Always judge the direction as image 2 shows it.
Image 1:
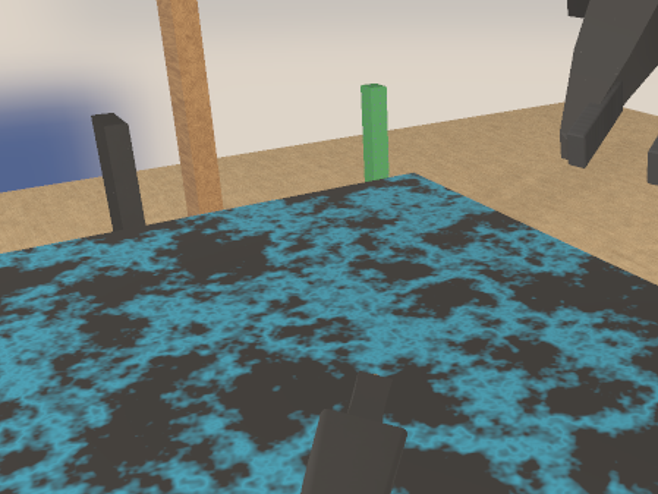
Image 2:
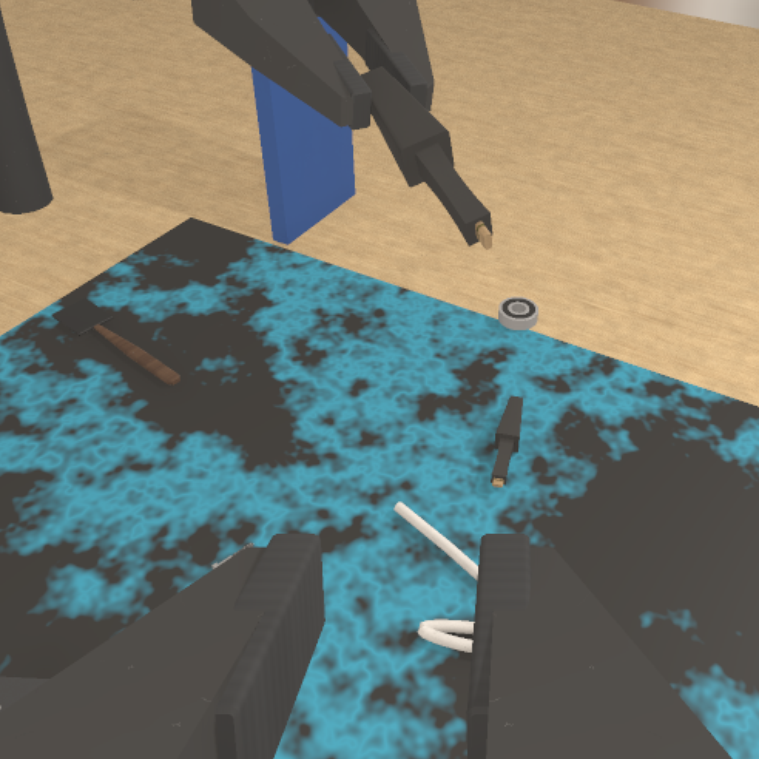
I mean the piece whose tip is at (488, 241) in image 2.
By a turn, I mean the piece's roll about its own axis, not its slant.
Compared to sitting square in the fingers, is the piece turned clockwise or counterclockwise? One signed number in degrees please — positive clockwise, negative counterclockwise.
-15.4
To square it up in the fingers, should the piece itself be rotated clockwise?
Yes
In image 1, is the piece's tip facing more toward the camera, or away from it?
Away
